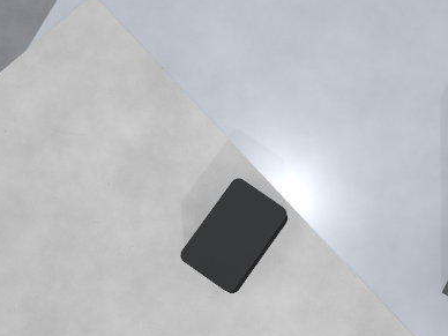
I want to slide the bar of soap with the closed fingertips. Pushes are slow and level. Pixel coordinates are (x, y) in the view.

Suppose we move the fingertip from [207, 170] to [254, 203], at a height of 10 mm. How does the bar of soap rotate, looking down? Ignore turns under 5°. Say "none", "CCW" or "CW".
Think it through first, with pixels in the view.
In the view, it goes mostly right.
The center of mass is at [235, 236].
The push's line passes above the center of mass.
Pushing right, above the center of mass, turns it clockwise.
Answer: CW
